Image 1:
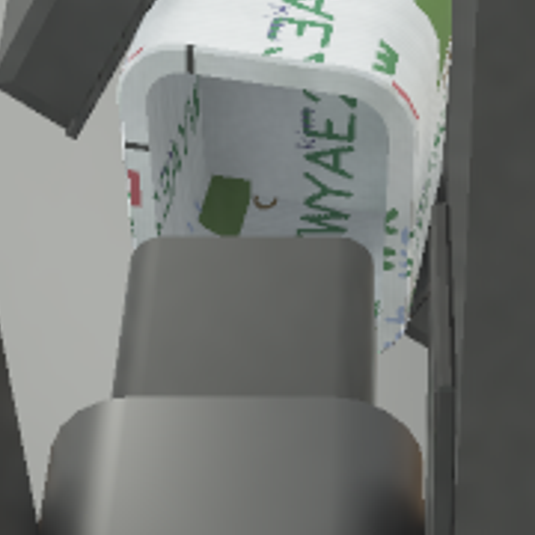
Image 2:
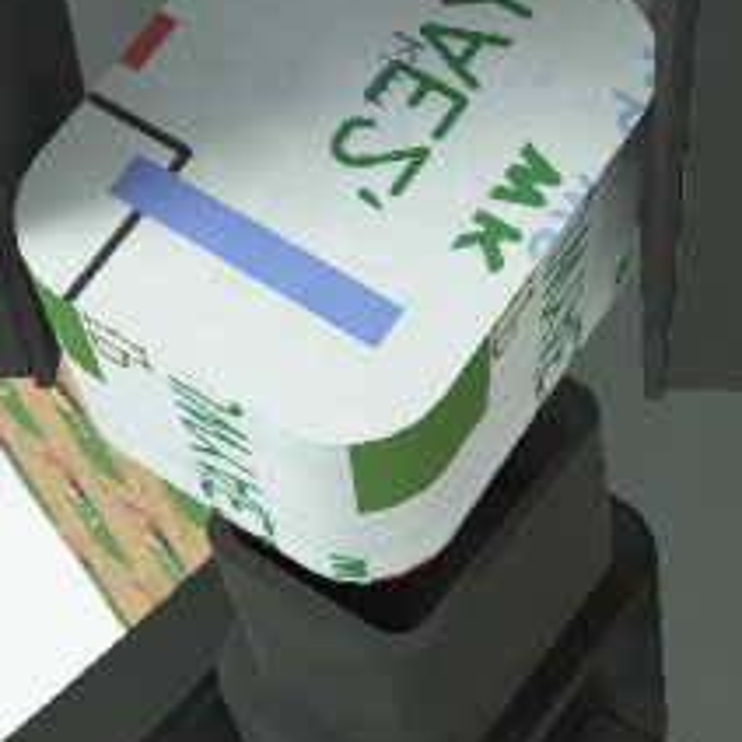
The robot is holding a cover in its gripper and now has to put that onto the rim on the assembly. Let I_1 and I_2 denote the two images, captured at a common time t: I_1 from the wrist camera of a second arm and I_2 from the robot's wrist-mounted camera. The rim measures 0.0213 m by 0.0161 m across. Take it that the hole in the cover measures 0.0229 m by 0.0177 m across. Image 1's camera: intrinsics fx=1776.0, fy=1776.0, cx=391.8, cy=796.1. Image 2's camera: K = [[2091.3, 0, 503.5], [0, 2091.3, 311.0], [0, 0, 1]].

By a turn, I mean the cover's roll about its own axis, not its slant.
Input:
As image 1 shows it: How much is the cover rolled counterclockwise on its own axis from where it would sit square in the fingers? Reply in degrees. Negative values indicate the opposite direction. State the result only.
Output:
+31

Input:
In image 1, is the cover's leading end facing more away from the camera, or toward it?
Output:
Toward
